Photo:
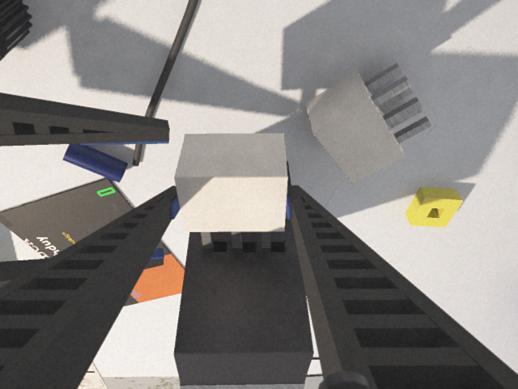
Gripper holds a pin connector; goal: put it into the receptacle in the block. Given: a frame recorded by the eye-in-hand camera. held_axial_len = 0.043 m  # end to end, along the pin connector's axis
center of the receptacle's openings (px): x=248, y=234
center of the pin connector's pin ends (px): x=237, y=233
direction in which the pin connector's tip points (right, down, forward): [0.00, 0.73, 0.69]
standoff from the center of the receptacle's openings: 2.7 mm
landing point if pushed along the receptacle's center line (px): x=237, y=237
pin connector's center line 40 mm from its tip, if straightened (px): x=238, y=159
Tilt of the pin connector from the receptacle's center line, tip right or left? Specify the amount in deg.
right, 3 degrees
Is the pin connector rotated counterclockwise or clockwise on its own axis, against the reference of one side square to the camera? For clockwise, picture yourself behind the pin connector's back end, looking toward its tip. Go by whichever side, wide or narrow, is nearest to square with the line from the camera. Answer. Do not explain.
clockwise
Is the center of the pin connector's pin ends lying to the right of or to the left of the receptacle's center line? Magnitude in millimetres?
left, 4.7 mm
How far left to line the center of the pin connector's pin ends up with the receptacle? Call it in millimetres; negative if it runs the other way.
-4.7
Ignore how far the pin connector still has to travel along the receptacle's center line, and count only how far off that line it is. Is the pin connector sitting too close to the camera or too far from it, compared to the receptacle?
Too close
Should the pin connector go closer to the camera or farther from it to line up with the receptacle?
Farther
